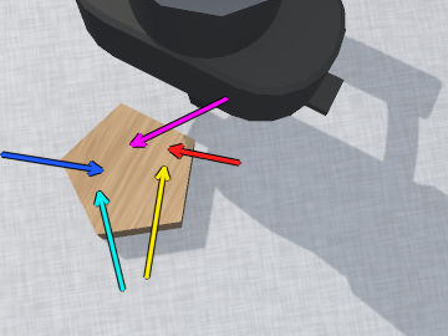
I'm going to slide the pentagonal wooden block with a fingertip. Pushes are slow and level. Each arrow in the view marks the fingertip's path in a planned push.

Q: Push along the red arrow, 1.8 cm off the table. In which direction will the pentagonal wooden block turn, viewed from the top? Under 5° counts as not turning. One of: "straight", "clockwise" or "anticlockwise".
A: anticlockwise
